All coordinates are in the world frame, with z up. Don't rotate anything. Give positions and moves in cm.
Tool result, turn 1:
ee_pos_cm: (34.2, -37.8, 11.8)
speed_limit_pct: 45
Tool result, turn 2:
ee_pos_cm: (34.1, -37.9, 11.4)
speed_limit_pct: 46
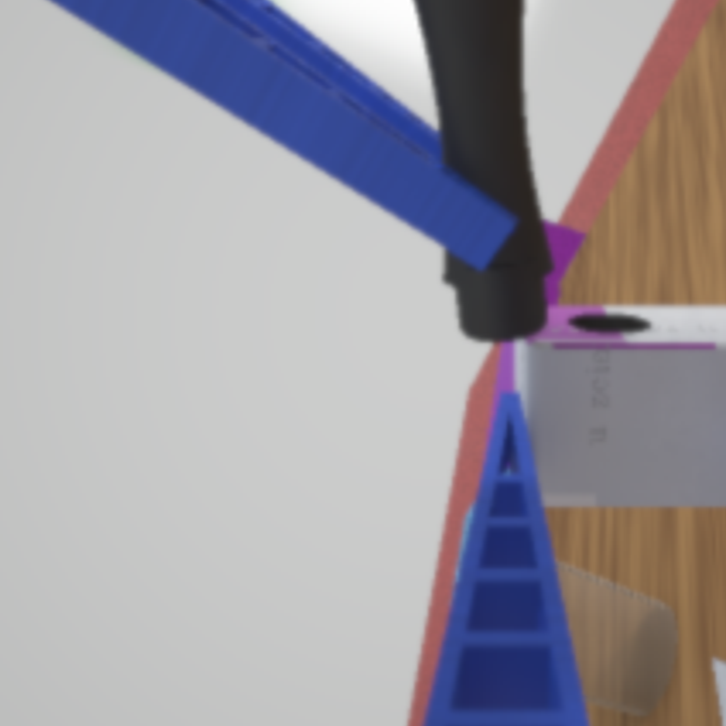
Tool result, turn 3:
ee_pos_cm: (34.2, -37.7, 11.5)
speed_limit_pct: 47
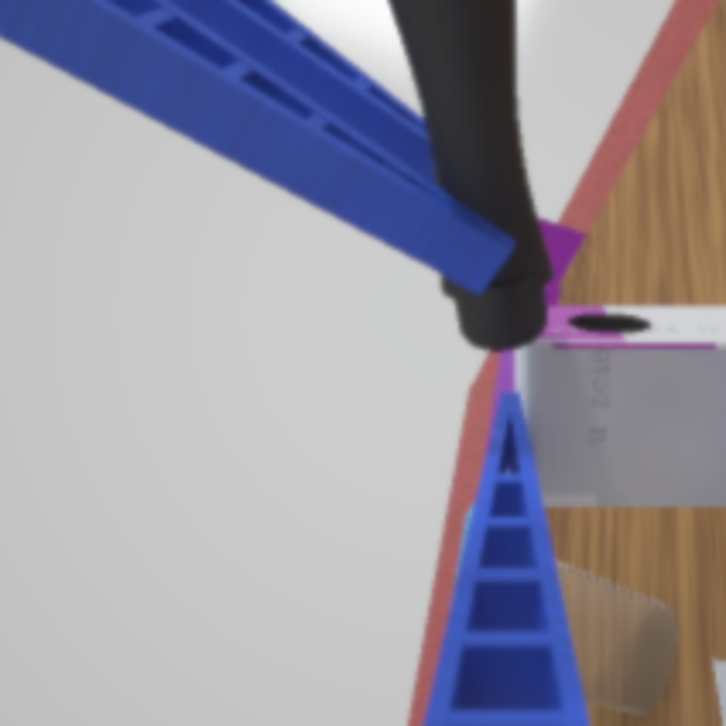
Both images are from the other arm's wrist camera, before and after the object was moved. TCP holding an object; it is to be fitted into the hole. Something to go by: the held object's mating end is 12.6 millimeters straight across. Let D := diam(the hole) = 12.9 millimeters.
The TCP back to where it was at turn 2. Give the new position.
(34.1, -37.9, 11.4)
